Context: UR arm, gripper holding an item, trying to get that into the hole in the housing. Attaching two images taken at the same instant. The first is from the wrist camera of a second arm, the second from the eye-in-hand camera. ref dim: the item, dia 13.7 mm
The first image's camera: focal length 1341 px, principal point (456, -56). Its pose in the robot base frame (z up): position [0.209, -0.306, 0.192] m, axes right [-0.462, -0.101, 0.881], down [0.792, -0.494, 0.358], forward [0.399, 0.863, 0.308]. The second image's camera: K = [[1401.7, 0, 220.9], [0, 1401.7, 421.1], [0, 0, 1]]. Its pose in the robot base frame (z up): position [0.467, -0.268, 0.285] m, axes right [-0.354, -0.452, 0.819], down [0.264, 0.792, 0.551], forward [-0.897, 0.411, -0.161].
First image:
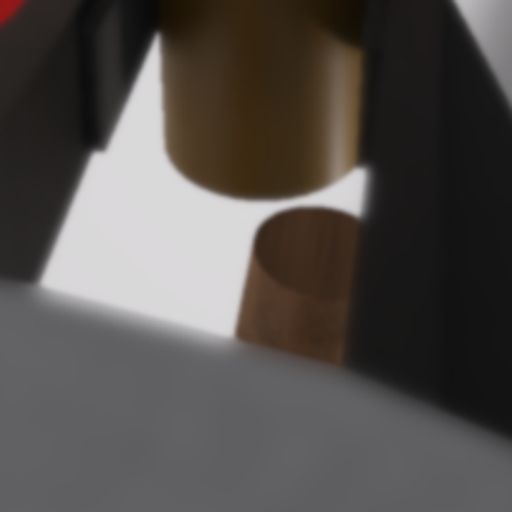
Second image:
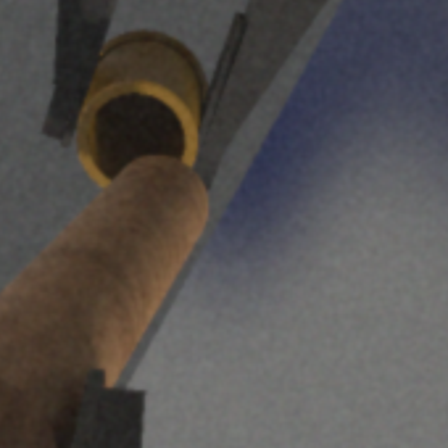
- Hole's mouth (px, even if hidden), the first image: (267, 138)
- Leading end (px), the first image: (324, 250)
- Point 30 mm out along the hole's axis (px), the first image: (266, 381)
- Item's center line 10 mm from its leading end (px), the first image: (305, 330)
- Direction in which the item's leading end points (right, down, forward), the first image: [0.22, -0.88, -0.42]
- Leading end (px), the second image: (159, 204)
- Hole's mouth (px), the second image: (136, 141)
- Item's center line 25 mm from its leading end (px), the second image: (126, 247)
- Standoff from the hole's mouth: 15.2 mm
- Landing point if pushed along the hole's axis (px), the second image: (162, 171)
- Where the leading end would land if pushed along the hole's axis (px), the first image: (328, 122)
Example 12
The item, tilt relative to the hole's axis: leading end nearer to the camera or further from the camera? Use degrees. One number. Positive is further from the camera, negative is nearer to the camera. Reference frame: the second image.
+6
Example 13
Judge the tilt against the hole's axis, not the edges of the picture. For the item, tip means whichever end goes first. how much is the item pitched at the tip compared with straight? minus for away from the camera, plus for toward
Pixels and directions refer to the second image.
-6°
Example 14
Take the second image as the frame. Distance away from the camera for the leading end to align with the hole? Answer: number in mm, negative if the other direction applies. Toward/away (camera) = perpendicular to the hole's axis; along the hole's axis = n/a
-3.8
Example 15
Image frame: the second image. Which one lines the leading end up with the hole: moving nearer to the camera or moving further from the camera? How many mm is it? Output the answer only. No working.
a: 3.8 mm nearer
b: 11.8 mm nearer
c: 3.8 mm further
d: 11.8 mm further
a
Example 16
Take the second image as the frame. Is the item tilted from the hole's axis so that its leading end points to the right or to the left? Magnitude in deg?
8° right
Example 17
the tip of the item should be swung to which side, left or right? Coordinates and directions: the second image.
left
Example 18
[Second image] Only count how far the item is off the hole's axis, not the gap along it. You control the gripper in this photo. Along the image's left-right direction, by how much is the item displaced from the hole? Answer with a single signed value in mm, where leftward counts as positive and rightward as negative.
-4.4 mm
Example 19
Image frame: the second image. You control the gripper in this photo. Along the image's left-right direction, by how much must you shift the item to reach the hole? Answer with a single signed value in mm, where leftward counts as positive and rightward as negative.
+4.4 mm
